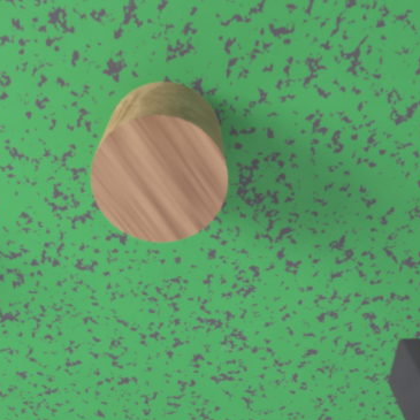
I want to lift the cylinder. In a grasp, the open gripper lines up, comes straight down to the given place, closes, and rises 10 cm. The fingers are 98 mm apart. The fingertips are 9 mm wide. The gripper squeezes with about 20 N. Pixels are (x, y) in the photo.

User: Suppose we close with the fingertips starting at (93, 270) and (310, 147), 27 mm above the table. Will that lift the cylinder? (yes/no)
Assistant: no
